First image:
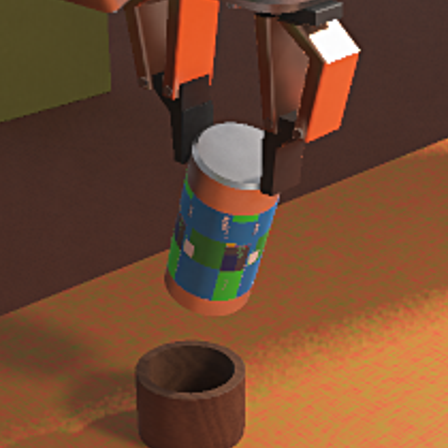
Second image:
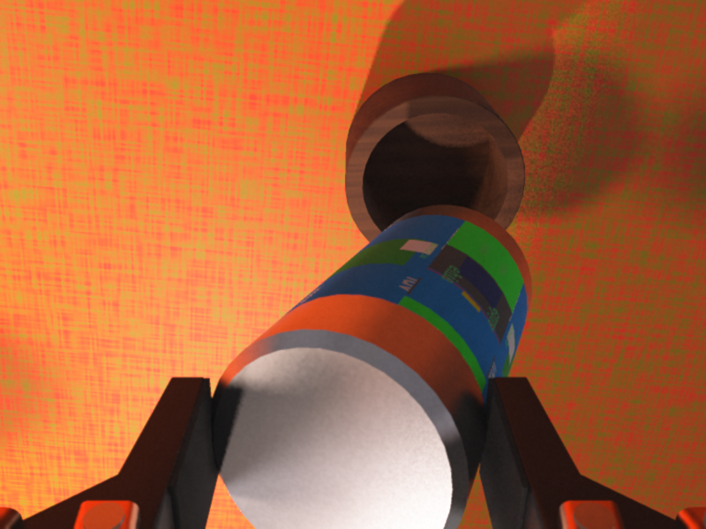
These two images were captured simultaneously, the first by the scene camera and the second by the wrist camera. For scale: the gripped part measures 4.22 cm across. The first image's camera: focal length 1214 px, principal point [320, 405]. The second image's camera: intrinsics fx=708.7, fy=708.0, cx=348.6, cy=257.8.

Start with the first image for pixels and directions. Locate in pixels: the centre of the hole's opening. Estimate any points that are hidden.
[190, 368]
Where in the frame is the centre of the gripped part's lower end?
[207, 285]
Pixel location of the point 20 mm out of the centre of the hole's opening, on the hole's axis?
[189, 333]
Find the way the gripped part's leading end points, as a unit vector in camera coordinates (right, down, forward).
[-0.24, 0.60, 0.76]
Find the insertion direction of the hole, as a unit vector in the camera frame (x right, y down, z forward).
[-0.04, 0.83, 0.56]
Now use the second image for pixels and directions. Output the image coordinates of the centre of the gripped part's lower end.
[448, 283]
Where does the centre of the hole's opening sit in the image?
[435, 185]
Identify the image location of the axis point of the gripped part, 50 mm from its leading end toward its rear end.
[393, 365]
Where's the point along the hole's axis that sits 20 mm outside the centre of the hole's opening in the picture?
[443, 208]
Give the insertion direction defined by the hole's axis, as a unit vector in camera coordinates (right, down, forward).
[0.00, -0.42, 0.91]
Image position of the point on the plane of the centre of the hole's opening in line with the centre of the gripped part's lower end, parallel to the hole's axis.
[431, 222]
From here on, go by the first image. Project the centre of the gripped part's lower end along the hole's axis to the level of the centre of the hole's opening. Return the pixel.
[207, 359]
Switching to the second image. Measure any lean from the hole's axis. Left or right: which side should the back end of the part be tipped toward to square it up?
Right
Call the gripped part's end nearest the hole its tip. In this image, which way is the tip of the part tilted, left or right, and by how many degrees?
Right, 17 degrees
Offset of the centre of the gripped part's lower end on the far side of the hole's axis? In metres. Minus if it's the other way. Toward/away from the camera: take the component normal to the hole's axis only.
0.011
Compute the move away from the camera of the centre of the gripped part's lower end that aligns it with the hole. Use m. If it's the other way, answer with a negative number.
-0.011
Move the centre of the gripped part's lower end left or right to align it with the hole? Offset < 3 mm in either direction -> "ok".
right
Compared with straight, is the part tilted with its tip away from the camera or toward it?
It's tilted with its tip away from the camera.
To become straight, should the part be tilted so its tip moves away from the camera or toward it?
It should be tilted so its tip moves toward the camera.
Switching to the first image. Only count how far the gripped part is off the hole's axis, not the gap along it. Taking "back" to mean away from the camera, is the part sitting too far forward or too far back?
too far back
